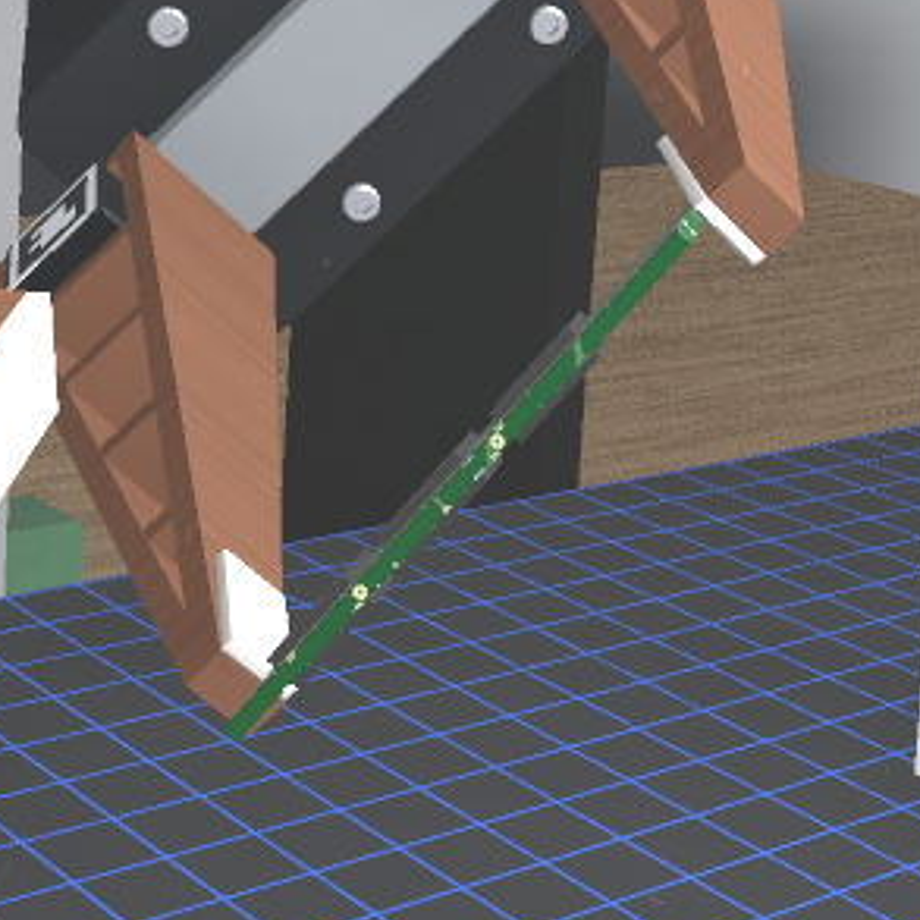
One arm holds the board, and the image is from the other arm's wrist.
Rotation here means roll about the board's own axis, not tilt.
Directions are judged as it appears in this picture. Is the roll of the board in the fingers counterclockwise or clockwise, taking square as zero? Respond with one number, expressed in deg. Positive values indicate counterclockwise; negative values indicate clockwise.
4.7

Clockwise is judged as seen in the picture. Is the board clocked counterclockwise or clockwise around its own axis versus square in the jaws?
Counterclockwise

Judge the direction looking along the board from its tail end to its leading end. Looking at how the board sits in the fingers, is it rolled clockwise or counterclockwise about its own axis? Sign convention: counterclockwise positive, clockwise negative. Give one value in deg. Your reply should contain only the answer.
-4.7
